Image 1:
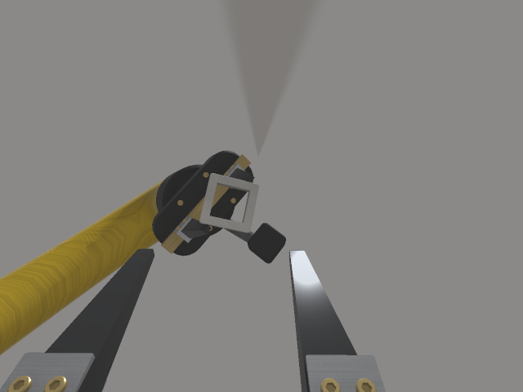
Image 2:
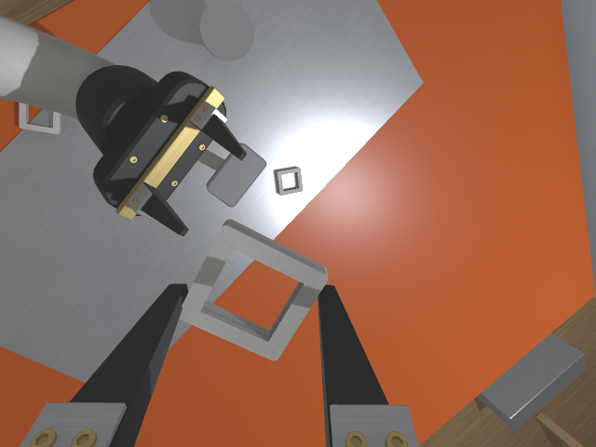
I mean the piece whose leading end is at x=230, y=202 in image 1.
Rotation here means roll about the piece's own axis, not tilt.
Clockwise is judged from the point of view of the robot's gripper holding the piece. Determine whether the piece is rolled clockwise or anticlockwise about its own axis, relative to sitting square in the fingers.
Clockwise

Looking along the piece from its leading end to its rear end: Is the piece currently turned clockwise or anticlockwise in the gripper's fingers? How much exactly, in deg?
28° anticlockwise

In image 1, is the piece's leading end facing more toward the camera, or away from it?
Toward
